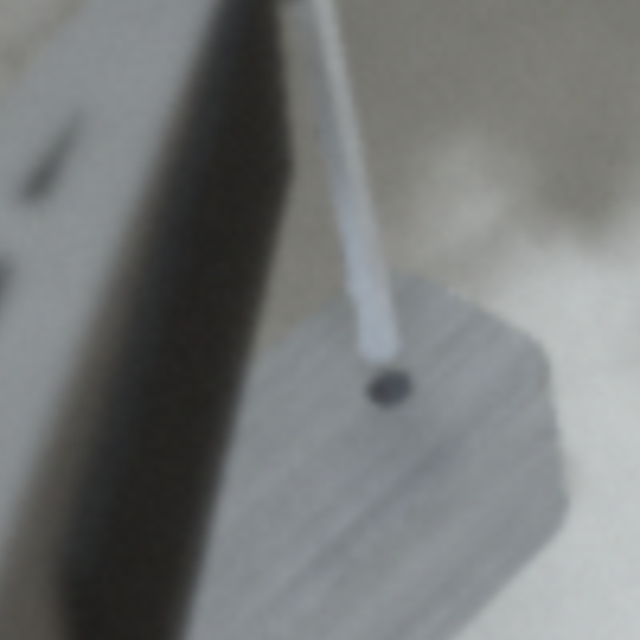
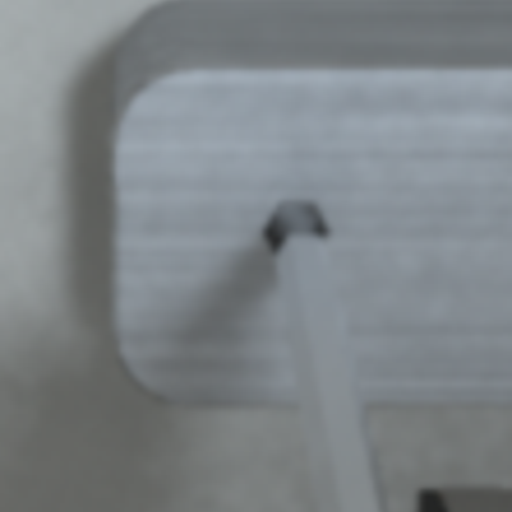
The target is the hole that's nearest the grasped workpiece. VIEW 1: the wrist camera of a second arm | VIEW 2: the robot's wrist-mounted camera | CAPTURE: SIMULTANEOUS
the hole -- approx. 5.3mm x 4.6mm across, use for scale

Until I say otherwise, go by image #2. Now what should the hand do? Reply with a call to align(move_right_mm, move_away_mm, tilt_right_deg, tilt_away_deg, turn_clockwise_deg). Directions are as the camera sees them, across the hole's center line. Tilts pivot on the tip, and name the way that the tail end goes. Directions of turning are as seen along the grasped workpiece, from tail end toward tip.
align(-0.1, 0.1, 0, 0, 0)

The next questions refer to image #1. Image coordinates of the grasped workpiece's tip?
(381, 350)

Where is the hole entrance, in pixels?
(389, 388)

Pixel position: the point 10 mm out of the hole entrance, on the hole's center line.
(376, 325)

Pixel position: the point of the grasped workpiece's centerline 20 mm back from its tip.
(354, 218)

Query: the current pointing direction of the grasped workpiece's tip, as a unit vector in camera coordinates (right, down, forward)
[0.06, 0.78, 0.62]

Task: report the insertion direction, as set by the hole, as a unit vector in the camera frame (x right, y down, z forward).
[0.06, 0.79, 0.62]

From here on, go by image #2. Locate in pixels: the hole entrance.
(296, 232)

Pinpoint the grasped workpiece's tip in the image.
(302, 256)

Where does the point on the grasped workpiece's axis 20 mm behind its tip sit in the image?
(321, 349)

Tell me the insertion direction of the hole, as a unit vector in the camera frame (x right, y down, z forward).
[0.00, -0.43, 0.90]

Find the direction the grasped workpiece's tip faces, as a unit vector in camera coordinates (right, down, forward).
[0.00, -0.43, 0.90]

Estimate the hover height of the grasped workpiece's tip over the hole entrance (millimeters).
6

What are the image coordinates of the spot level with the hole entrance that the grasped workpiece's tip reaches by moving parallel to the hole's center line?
(298, 231)

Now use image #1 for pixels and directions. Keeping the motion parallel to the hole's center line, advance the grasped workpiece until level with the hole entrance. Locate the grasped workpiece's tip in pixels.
(389, 389)
